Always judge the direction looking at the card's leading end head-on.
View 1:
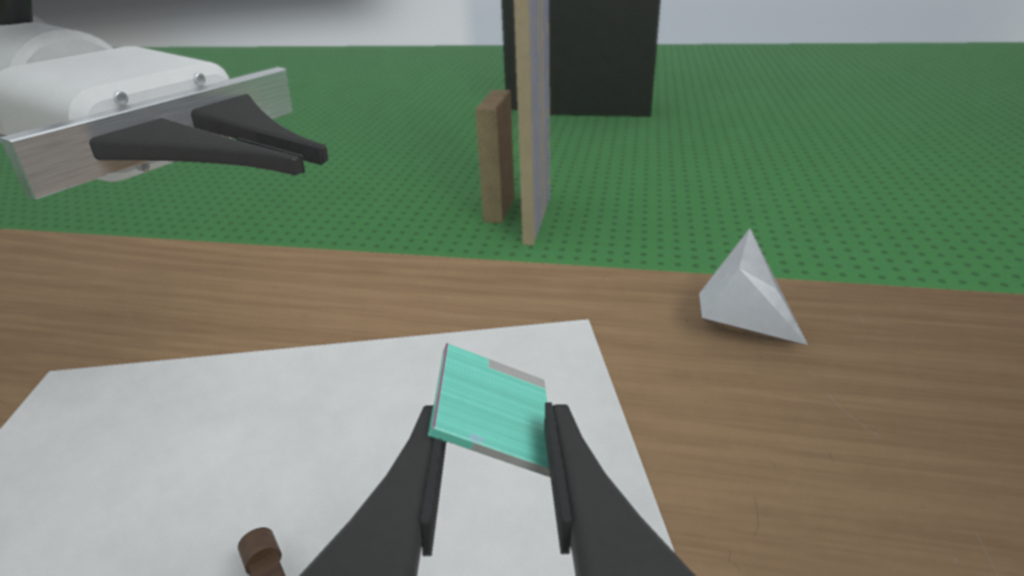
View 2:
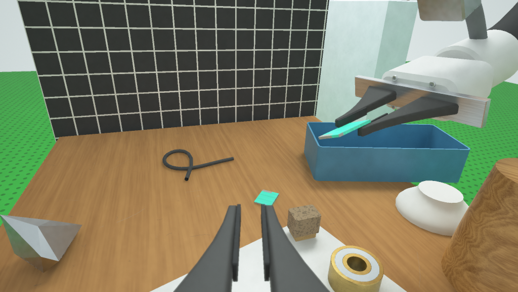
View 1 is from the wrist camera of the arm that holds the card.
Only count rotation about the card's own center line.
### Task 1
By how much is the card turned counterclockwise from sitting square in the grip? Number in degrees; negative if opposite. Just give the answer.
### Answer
+23
